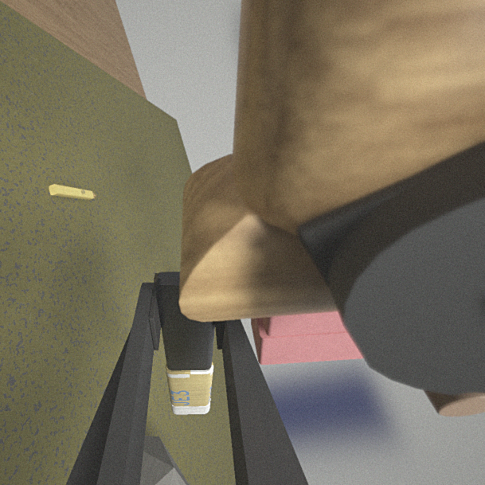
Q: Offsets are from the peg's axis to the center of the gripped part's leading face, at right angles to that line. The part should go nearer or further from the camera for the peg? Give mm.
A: Further, 11 mm.
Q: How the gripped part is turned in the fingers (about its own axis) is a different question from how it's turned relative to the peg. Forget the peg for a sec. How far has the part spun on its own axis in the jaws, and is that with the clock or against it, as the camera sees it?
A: 10 degrees against the clock
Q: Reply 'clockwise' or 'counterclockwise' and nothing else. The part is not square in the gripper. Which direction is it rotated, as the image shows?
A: counterclockwise
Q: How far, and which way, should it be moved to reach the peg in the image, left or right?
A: 30 mm left
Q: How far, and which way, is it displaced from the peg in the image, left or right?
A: 30 mm right
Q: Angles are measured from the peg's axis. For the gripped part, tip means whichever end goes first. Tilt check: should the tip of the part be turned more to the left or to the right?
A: left
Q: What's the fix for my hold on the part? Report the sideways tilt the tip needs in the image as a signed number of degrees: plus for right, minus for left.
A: -7°
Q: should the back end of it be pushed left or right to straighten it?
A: right
